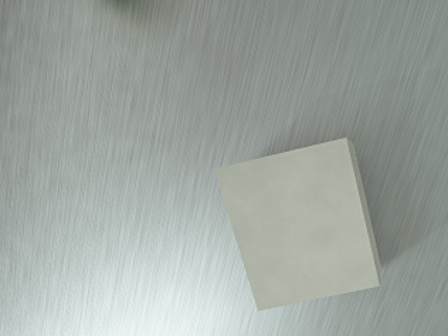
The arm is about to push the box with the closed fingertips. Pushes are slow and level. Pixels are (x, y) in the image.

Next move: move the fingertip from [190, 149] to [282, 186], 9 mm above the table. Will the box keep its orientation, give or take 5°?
No
